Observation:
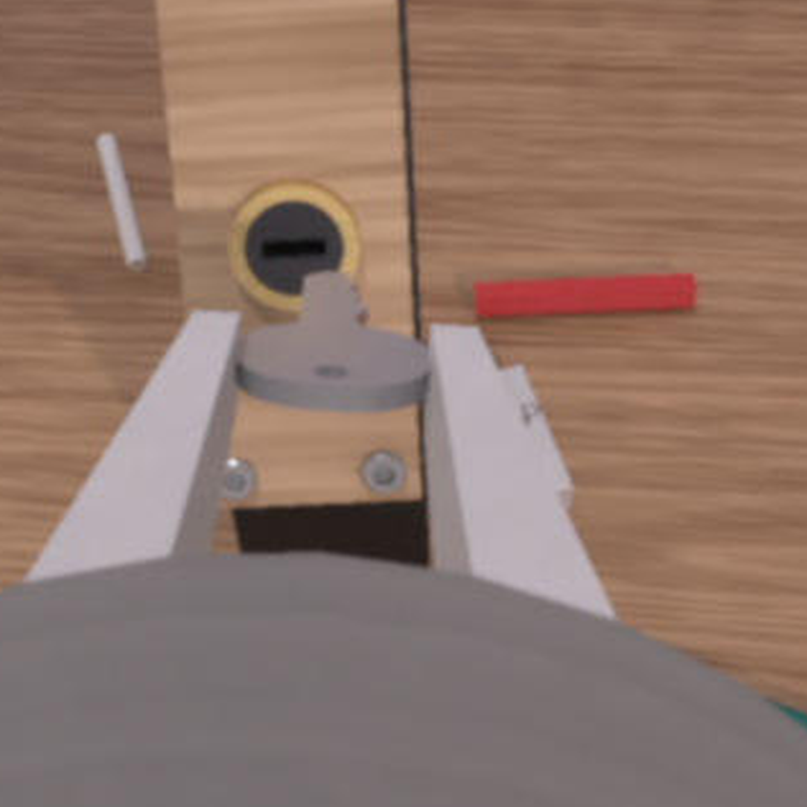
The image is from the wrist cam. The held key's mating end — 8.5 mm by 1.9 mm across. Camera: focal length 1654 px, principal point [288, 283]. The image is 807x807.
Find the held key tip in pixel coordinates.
[337, 278]
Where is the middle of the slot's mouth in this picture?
[294, 248]
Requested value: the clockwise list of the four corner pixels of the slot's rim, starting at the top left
[261, 241], [325, 237], [326, 255], [262, 259]
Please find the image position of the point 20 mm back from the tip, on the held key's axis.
[335, 324]
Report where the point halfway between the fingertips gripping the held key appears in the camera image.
[332, 367]
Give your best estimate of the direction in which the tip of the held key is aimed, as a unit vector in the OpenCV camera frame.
[0.04, -0.27, 0.96]
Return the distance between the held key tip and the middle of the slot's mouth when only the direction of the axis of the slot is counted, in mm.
22.3 mm
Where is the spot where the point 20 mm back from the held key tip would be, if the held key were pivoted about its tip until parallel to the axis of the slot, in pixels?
[335, 332]
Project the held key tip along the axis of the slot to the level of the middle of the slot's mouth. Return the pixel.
[339, 229]
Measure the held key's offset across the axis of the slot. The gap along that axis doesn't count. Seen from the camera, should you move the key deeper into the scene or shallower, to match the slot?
Deeper
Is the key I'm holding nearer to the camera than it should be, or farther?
It's nearer than it should be.
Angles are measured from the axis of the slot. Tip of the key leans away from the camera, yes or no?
Yes
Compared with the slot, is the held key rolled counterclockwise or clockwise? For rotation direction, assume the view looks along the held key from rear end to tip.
clockwise
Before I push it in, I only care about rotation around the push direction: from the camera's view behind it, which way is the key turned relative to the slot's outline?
Clockwise
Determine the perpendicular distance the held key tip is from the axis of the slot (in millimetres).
7.2 mm
